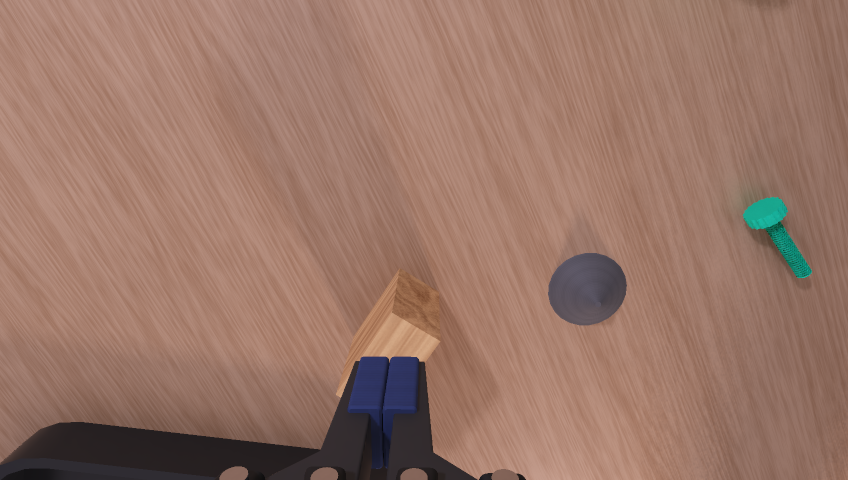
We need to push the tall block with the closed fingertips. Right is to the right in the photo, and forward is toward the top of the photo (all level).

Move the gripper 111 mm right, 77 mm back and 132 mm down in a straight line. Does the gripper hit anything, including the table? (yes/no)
no
